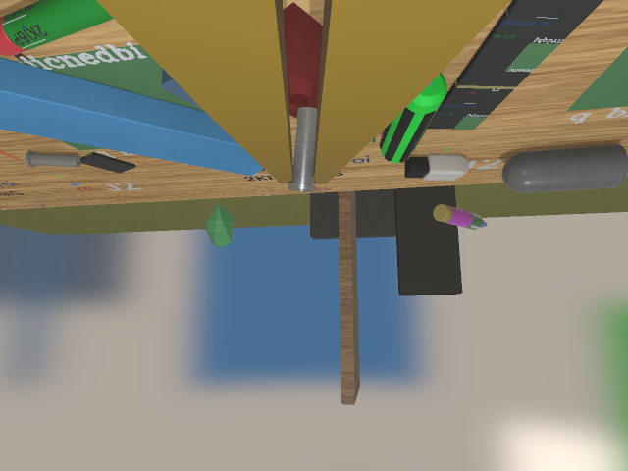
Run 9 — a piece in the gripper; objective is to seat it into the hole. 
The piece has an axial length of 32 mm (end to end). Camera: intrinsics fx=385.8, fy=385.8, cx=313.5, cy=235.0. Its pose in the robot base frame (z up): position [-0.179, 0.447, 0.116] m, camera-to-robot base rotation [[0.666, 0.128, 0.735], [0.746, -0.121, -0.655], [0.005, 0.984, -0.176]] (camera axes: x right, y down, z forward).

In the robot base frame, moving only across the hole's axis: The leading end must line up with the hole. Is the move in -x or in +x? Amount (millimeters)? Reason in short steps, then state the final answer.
Move right ≈ -3.7 mm, along [0.69, 0.73, 0.00]
Move away from the camera ≈ -0.3 mm, along [0.73, -0.69, 0.00]
x: -3.7 × 0.69 + -0.3 × 0.73 = -2.8 mm
So: 2.8 mm -x
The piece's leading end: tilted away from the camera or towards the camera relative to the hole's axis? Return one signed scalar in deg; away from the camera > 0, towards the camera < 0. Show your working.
If it were straight, the piece would be seen about 62° from end-on
It's seen about 74° from end-on
Its rear end leans 74 - 62 = 12° away from the camera, so its leading end points towards the camera
So: -12
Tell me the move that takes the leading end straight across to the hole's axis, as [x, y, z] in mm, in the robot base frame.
[-2.8, -2.5, 0.0]
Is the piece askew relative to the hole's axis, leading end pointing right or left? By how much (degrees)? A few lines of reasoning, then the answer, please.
Leading end at (308, 110)
30 mm back along its center line: (302, 186)
If it were straight, that would be at (308, 183)
The difference has a component of 6.2 px left
At about 2.58 px/mm, that's 6.2 / 2.58 = 2.4 mm
Its rear end leans asin(2.4 / 30) = 5° that way, so its leading end points right
So: 5 degrees right
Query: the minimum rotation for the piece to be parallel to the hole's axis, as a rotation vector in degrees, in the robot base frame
[-12, -5, 0]
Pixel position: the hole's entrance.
(298, 99)
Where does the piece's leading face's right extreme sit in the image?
(318, 110)
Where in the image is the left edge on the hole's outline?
(288, 99)
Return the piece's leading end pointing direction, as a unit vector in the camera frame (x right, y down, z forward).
[0.08, -1.00, -0.03]
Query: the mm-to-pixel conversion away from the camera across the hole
1.3
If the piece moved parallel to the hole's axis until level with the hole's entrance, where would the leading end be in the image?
(308, 100)
